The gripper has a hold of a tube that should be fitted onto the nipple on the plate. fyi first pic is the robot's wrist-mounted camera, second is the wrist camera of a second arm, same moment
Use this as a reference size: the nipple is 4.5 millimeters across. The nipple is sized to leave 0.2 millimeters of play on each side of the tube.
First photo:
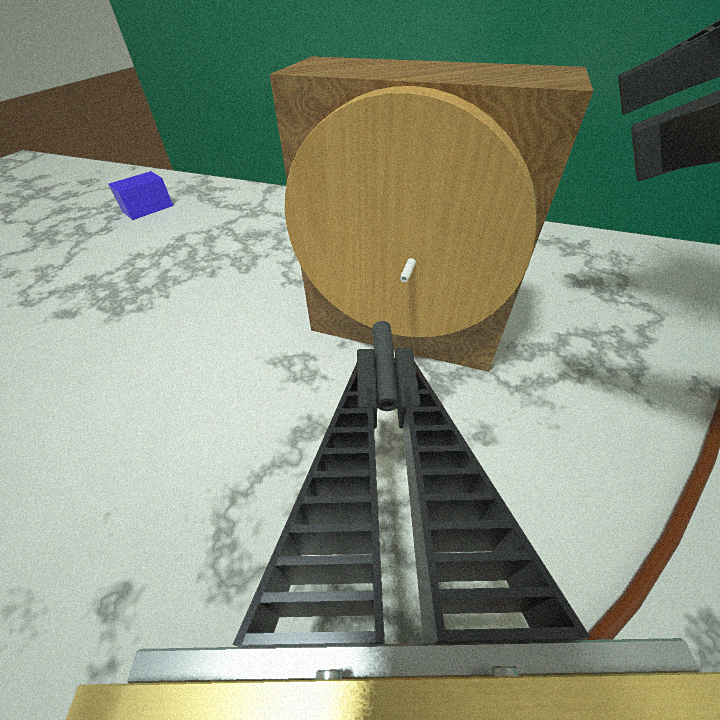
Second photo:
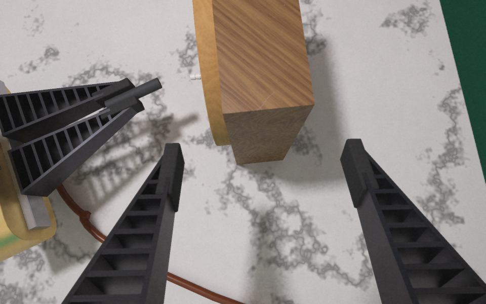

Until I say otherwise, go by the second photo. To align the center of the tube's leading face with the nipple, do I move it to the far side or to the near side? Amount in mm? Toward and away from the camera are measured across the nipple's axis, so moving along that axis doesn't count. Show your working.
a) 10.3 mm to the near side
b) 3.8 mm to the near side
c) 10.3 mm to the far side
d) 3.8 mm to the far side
The second photo: leading end at (159, 82), nipple at (190, 77)
The first photo: leading end at (381, 327), nipple at (404, 279)
Let g be the gap along the axis, d the offset away from the second photo's camera, and s the offset downward in the second photo
s ≈ 1.5 mm
In the second photo it looks 22.8 mm out along the axis: 0.99 g - 0.14 d = 22.8
In the first photo it looks 23.0 mm out along the axis: 0.6 g + 0.79 d + 0.13 s = 23.0
Solving: g = 24.5 mm, d = 10.3 mm
Answer: a

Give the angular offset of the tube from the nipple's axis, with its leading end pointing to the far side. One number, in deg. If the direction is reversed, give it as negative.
9

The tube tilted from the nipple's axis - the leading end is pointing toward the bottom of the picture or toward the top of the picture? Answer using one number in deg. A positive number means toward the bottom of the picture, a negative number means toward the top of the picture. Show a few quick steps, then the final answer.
Leading end at (159, 82)
30 mm back along its center line: (122, 99)
If it were straight, that would be at (119, 86)
The difference has a component of 13.0 px toward the bottom of the picture
At about 1.39 px/mm, that's 13.0 / 1.39 = 9.4 mm
Its rear end leans asin(9.4 / 30) = 18° that way, so its leading end points toward the top of the picture
Answer: -18
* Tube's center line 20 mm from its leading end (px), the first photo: (384, 360)
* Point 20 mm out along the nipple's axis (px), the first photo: (392, 305)
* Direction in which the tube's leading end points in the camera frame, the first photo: [-0.01, -0.74, 0.67]
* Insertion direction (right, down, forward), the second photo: [0.99, -0.10, -0.01]
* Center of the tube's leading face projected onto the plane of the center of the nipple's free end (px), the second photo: (192, 79)
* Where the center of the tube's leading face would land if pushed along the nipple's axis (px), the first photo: (396, 294)
